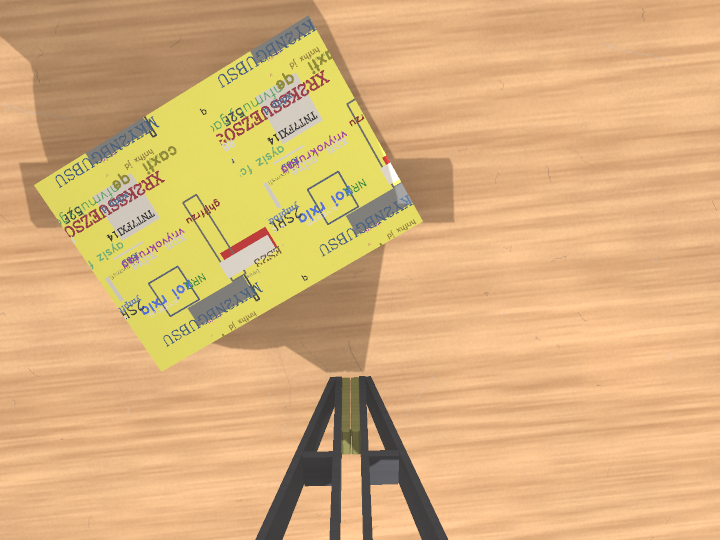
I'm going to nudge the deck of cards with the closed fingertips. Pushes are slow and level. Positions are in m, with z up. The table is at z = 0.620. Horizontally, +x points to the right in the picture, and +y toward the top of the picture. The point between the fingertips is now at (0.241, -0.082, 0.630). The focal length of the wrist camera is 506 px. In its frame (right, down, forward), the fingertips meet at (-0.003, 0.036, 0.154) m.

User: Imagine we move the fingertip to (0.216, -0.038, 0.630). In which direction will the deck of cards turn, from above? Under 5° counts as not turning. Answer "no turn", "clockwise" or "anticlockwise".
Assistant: no turn

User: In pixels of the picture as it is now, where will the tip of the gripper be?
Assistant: (263, 243)

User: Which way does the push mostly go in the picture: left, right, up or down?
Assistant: up

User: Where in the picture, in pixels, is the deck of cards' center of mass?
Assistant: (237, 202)

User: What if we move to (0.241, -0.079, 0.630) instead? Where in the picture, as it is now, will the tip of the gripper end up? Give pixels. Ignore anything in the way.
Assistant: (350, 378)

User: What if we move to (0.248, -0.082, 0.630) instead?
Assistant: (373, 388)

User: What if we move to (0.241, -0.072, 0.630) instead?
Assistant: (350, 355)

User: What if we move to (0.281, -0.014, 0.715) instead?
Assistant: (690, 123)

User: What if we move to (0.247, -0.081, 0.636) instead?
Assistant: (372, 392)

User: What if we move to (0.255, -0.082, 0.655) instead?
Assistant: (404, 426)
